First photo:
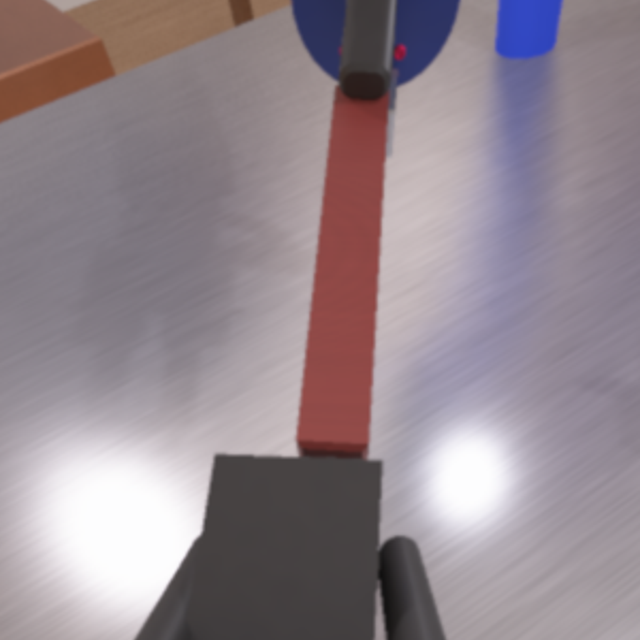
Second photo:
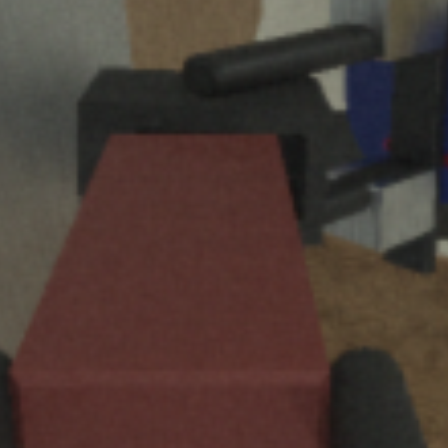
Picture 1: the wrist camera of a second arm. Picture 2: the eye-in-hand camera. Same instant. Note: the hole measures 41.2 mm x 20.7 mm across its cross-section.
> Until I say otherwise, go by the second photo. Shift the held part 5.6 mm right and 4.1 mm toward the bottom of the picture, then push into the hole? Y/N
No. Twist the held part 2° clockwise, as seen from its tail end. Then make that move, and push it straight in.

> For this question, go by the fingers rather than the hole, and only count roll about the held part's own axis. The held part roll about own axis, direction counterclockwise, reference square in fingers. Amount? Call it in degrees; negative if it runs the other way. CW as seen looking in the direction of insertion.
0
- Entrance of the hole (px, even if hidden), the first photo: (313, 506)
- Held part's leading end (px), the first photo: (333, 481)
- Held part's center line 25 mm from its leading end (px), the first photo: (340, 396)
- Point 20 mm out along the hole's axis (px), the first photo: (320, 432)
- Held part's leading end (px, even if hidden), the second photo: (194, 168)
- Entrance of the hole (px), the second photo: (219, 174)
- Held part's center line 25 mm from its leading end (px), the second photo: (191, 199)
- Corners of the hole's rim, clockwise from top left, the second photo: (133, 128), (308, 135), (302, 219), (132, 212)
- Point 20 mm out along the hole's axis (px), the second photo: (218, 198)
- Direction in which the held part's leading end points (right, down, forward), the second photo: [-0.01, -0.36, 0.93]
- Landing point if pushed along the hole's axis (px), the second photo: (195, 157)
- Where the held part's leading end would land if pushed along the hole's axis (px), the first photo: (330, 515)
